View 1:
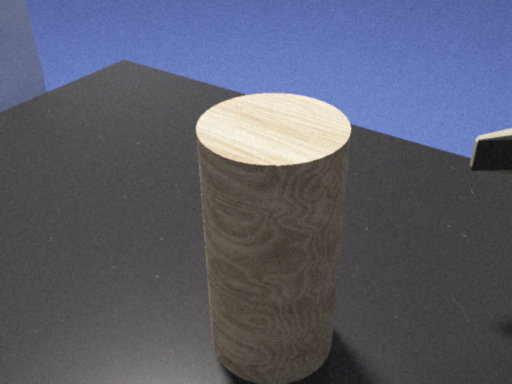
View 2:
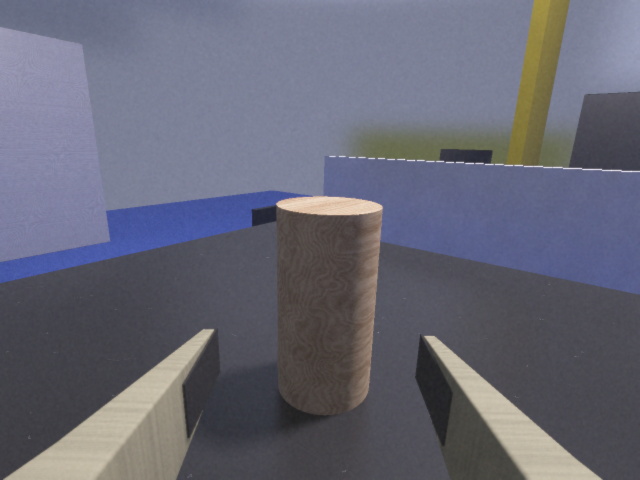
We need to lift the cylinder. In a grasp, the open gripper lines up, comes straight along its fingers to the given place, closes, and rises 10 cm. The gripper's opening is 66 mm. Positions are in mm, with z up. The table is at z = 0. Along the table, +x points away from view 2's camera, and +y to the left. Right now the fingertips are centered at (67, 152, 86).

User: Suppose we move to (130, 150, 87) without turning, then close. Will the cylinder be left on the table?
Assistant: Yes

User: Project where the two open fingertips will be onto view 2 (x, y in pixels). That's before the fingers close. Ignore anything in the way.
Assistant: (258, 278) and (387, 282)

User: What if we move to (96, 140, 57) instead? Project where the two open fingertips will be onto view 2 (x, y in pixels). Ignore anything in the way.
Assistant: (268, 370) and (419, 375)

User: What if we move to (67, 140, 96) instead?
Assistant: (253, 323) and (456, 330)

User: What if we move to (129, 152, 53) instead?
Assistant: (255, 337) and (379, 340)
